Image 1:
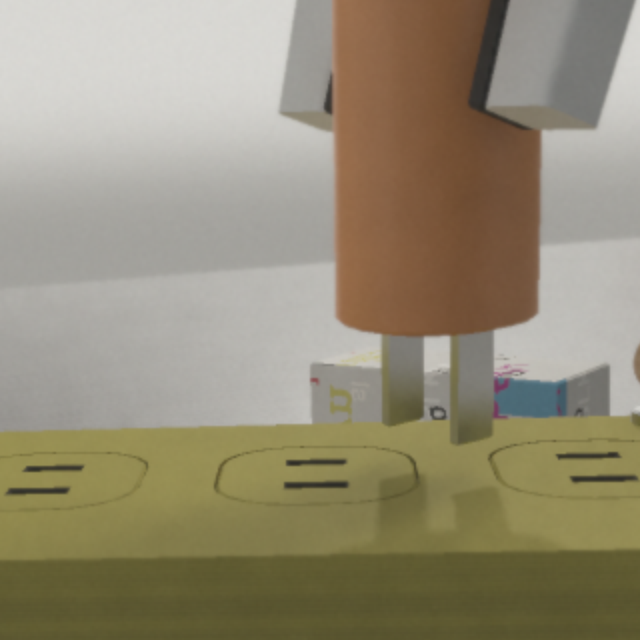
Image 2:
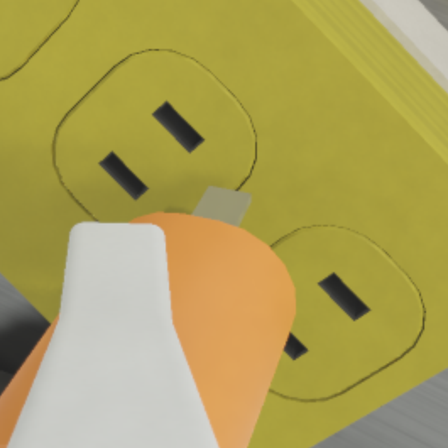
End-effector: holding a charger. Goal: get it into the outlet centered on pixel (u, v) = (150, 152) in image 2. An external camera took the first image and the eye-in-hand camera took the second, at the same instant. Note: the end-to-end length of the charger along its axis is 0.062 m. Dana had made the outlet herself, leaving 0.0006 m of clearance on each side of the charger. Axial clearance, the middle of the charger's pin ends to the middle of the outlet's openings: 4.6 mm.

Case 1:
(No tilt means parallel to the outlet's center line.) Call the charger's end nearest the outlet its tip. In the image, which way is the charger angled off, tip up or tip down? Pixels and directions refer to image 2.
Tip up
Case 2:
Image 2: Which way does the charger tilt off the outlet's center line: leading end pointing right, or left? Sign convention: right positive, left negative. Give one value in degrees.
1
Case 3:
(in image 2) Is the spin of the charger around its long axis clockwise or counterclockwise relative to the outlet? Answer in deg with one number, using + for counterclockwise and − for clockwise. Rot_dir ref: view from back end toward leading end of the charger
40
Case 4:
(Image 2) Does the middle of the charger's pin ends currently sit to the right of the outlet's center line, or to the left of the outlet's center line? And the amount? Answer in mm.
13.6 mm right
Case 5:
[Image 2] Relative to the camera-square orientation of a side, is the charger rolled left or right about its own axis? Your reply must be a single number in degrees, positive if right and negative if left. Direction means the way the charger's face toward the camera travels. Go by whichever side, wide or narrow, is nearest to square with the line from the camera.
-20
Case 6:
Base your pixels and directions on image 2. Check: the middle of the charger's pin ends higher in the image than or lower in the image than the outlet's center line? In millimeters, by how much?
8.6 mm lower
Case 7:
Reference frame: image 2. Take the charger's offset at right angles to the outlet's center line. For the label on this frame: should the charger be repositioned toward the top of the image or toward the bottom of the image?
Top
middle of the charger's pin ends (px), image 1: (436, 431)
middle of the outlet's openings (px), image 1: (316, 473)
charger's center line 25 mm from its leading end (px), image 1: (437, 242)
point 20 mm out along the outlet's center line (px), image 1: (311, 322)
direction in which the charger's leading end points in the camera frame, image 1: [0.03, 0.97, 0.23]
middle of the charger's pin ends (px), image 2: (227, 230)
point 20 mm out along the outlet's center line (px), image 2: (105, 210)
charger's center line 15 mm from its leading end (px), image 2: (198, 285)
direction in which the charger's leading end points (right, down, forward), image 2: [0.36, -0.46, 0.81]
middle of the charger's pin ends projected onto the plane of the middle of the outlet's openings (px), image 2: (234, 216)
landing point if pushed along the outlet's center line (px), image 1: (437, 465)
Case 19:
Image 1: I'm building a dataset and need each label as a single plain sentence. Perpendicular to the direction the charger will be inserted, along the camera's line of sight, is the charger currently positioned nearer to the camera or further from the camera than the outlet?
It is positioned further from the camera.
